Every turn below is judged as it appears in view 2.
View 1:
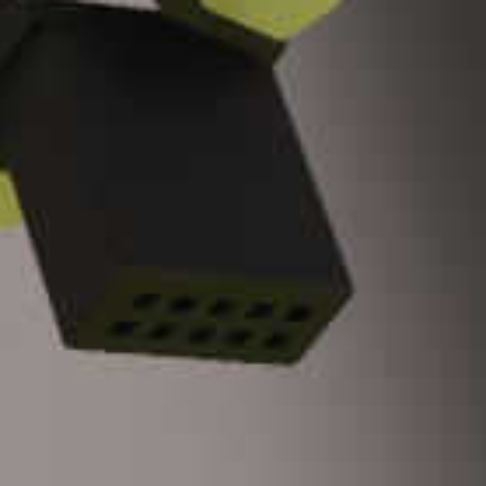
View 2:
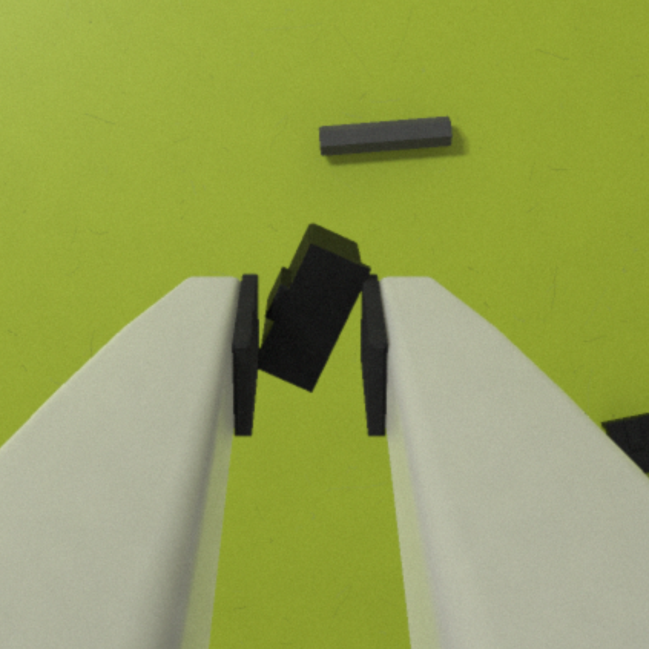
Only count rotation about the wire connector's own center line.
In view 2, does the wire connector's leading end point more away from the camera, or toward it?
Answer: away
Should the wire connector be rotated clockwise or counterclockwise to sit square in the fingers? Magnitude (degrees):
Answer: 25° counterclockwise
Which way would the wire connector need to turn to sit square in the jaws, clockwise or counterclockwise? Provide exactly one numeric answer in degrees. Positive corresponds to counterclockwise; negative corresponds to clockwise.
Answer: 25
